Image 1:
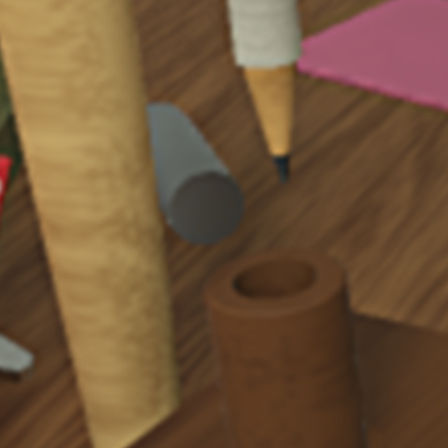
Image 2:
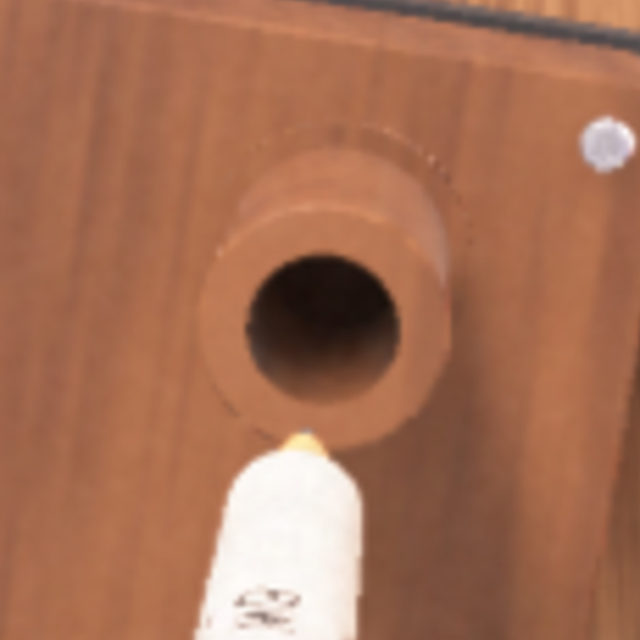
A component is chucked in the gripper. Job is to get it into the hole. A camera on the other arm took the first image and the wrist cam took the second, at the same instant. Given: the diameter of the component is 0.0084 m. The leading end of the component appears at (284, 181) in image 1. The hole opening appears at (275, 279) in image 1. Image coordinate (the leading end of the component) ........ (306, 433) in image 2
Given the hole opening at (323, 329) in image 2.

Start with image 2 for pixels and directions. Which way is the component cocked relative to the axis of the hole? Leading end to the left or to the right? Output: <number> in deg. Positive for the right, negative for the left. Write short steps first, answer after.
Leading end at (306, 433)
30 mm back along its center line: (283, 594)
If it were straight, that would be at (280, 575)
The difference has a component of 2.3 px to the right
At about 17.75 px/mm, that's 2.3 / 17.75 = 0.1 mm
Its back end leans asin(0.1 / 30) = 0° that way
Answer: 0
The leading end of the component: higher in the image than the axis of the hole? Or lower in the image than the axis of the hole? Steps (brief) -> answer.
Leading end at (306, 433), hole at (323, 329)
Gap along the axis ≈ 11.8 mm
Pushed straight in, it lands at (314, 390)
Its miss has a component of 60.6 px toward the bottom of the picture
Scale that way ≈ 13.54 px/mm
Offset = 60.6 / 13.54 = 4.5 mm
Answer: Lower
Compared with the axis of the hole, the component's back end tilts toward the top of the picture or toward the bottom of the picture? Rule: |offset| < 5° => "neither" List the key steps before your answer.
Leading end at (306, 433)
30 mm back along its center line: (283, 594)
If it were straight, that would be at (280, 575)
The difference has a component of 19.0 px toward the bottom of the picture
At about 17.25 px/mm, that's 19.0 / 17.25 = 1.1 mm
Its back end leans asin(1.1 / 30) = 2° that way, so its leading end points toward the top of the picture
Answer: neither
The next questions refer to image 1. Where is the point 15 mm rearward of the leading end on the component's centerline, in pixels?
(271, 71)
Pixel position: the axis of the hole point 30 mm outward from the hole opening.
(244, 62)
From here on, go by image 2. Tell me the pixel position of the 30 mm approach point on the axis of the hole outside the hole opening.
(302, 441)
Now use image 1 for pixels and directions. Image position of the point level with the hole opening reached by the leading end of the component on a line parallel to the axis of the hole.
(295, 264)
